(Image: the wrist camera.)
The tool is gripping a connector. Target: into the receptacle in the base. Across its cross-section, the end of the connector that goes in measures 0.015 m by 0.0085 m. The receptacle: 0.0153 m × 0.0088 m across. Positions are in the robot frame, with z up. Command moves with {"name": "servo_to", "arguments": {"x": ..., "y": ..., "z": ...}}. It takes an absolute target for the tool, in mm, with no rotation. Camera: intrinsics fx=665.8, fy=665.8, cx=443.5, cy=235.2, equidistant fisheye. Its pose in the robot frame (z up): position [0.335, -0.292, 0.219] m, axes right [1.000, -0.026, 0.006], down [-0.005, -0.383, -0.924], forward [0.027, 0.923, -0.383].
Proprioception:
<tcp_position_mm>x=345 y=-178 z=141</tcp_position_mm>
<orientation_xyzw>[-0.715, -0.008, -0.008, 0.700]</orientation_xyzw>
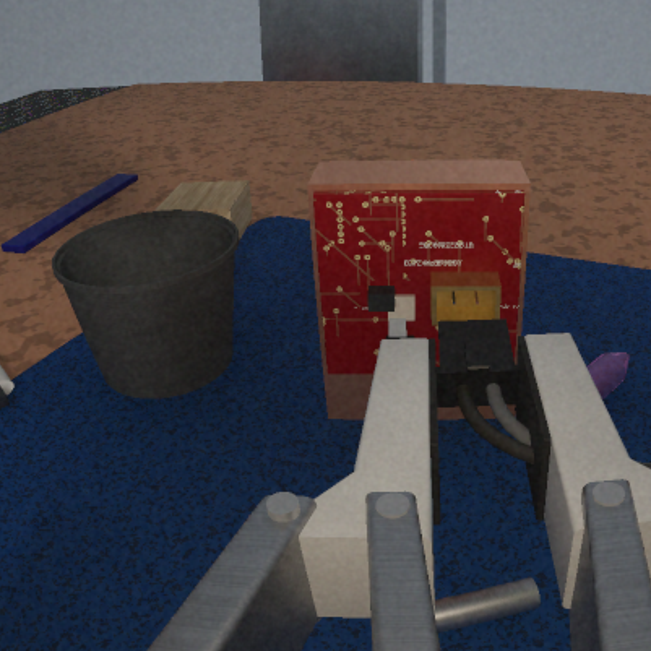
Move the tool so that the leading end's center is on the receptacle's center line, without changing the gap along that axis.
{"name": "servo_to", "arguments": {"x": 345, "y": -178, "z": 136}}

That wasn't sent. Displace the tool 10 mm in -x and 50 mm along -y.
{"name": "servo_to", "arguments": {"x": 335, "y": -228, "z": 141}}
